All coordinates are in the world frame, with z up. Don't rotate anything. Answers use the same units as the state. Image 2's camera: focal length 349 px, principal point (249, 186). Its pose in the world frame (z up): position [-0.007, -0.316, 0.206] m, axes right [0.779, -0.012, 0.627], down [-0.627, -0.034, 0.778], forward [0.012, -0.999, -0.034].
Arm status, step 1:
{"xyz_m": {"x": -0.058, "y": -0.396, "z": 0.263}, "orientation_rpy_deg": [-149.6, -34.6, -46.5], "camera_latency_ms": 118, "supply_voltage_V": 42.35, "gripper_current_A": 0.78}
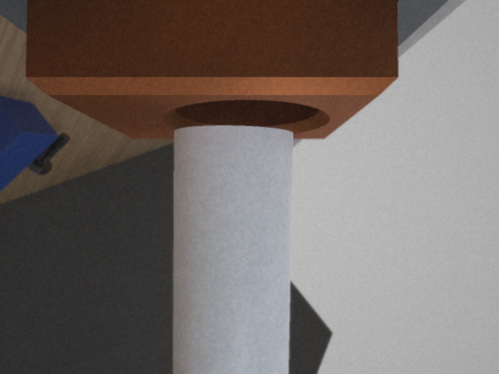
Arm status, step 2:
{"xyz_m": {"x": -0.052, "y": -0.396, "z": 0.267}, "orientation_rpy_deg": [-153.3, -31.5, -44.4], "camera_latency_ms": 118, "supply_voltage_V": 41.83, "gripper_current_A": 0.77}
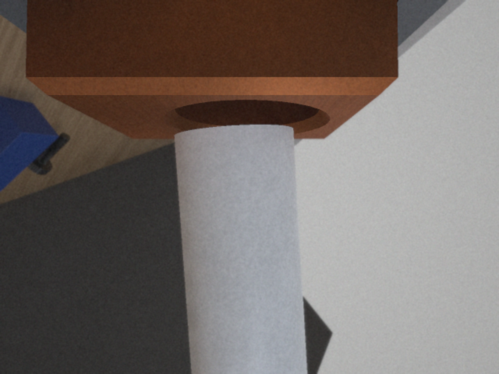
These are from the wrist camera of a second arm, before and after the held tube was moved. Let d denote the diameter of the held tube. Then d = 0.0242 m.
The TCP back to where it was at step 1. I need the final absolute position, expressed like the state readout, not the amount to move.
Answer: {"x": -0.058, "y": -0.396, "z": 0.263}
